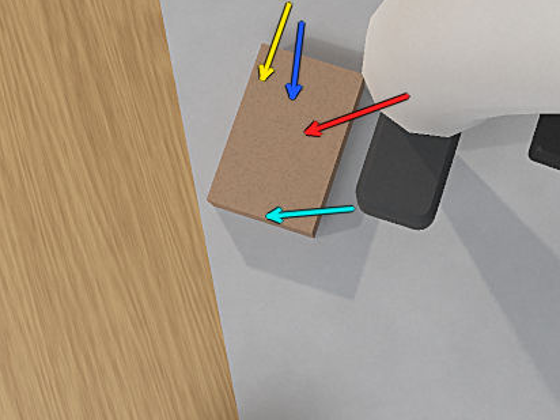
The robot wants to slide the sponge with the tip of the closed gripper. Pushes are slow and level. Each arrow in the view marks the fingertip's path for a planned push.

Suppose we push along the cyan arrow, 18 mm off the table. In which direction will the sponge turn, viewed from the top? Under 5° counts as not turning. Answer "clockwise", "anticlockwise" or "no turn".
clockwise
